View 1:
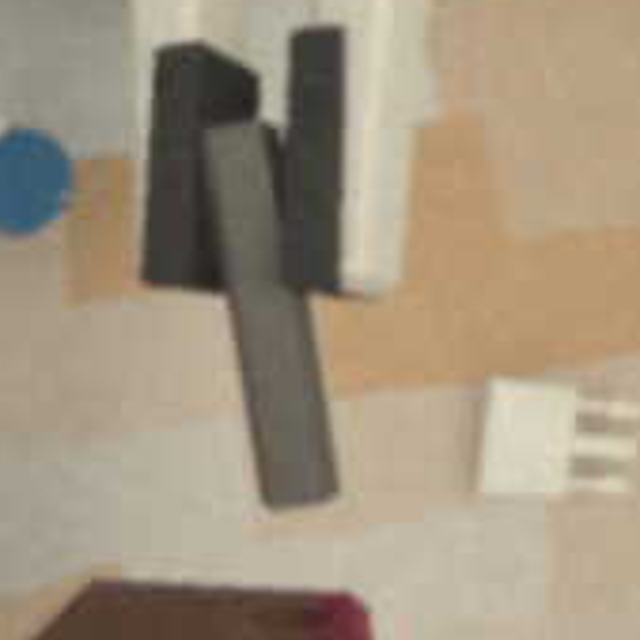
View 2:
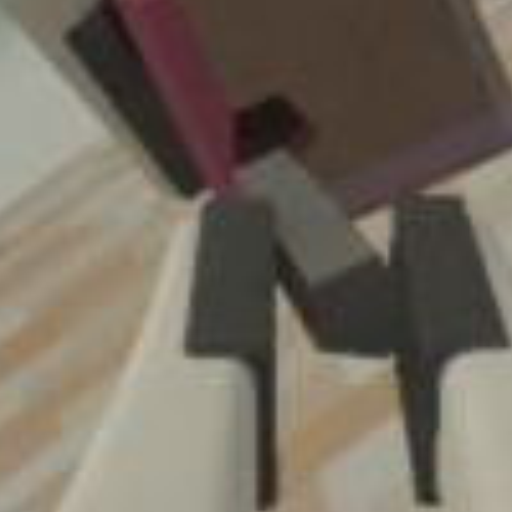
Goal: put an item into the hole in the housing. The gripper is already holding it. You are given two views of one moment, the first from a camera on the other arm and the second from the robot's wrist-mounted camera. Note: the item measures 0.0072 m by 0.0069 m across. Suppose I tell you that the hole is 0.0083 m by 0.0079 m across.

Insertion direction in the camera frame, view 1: [-0.02, 0.99, 0.15]
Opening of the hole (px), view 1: (288, 616)
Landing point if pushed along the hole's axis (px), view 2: (271, 150)
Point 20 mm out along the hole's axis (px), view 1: (297, 388)
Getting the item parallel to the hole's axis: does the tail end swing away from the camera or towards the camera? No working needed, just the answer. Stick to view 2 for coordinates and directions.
Away
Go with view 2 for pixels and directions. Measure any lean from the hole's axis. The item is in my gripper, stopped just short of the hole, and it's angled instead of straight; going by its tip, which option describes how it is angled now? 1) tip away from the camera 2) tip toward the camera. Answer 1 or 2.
1
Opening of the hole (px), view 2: (271, 136)
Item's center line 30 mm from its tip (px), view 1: (242, 158)
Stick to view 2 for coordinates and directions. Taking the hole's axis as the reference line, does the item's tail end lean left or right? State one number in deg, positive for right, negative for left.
9
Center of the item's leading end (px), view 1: (300, 500)
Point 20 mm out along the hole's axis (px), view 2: (276, 219)
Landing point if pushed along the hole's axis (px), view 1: (295, 612)
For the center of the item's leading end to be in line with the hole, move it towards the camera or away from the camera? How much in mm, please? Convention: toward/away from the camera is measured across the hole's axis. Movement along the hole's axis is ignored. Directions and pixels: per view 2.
Towards, 1.4 mm
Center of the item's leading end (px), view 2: (274, 190)
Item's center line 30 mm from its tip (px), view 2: (353, 298)
